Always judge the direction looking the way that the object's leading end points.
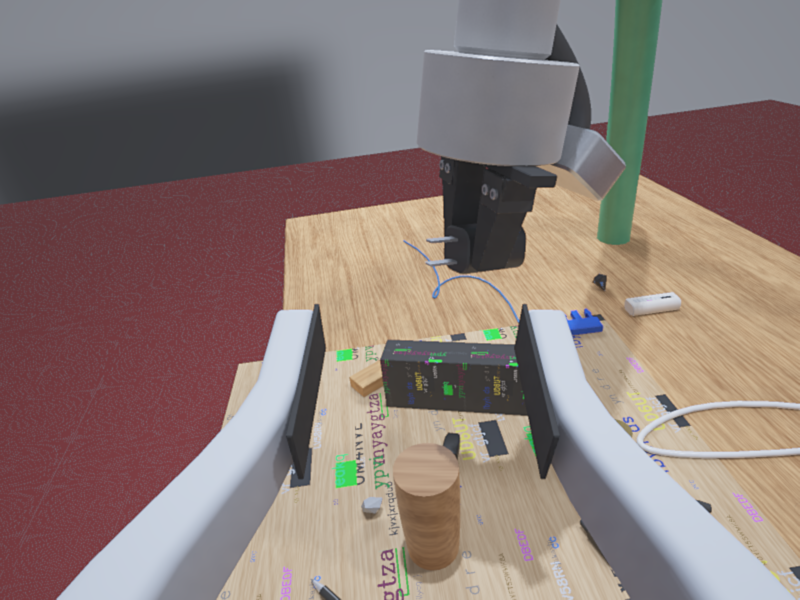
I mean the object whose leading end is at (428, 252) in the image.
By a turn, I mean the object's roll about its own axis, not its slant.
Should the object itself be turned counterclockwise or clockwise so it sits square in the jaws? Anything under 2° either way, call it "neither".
counterclockwise

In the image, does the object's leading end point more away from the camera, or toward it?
toward
